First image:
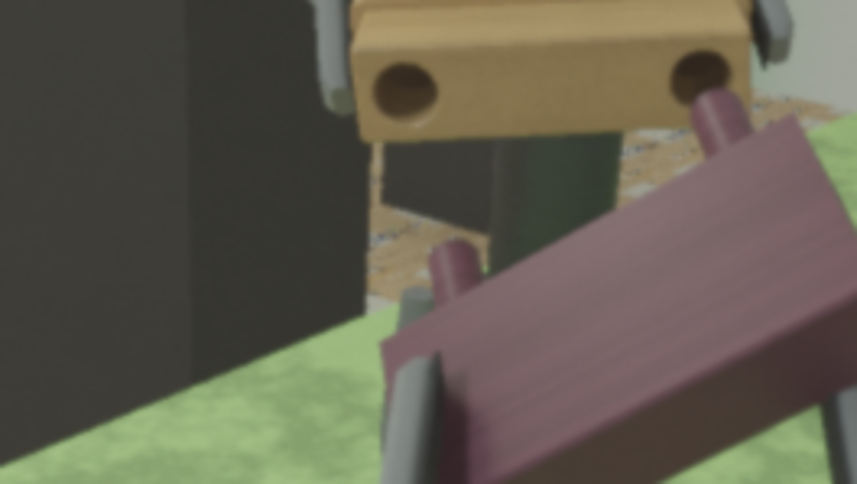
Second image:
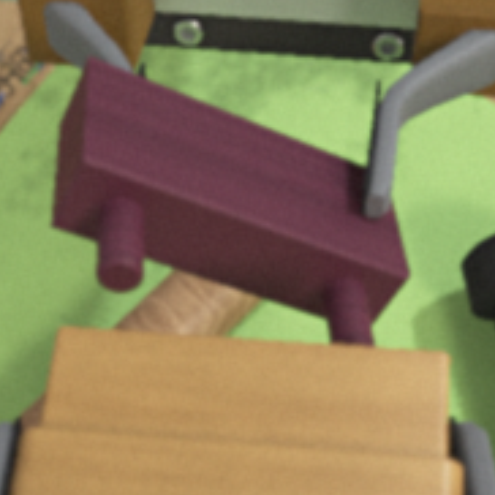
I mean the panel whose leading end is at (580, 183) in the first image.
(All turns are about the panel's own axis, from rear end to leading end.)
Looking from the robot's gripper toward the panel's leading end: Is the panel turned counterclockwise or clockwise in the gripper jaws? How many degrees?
counterclockwise, 27°
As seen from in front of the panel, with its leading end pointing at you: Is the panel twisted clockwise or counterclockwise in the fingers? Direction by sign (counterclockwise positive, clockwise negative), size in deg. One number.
-27
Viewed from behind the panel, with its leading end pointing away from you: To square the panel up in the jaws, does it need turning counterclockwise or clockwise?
clockwise
